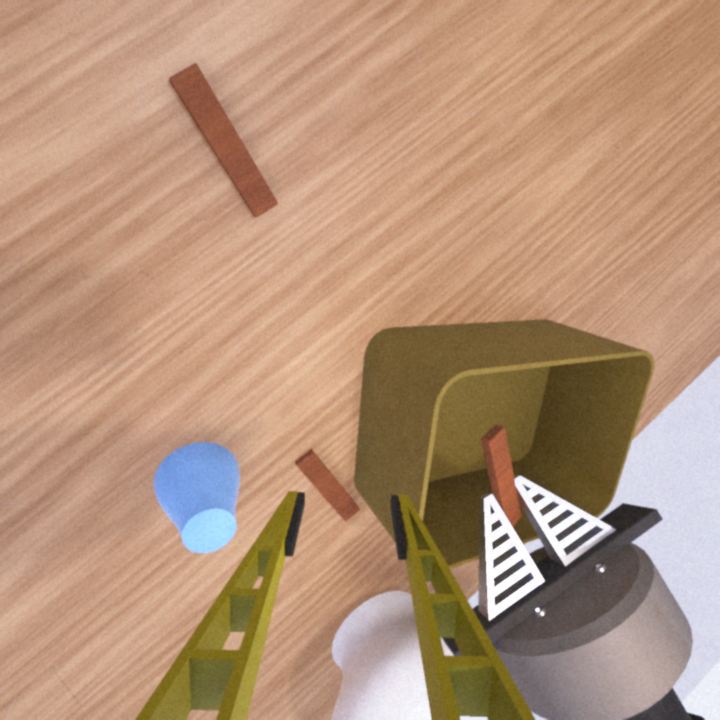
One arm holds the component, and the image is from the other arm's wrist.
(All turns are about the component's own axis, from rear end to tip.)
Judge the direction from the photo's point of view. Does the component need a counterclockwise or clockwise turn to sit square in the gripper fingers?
clockwise
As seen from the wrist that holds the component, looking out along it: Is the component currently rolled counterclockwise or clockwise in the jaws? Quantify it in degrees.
17 degrees clockwise
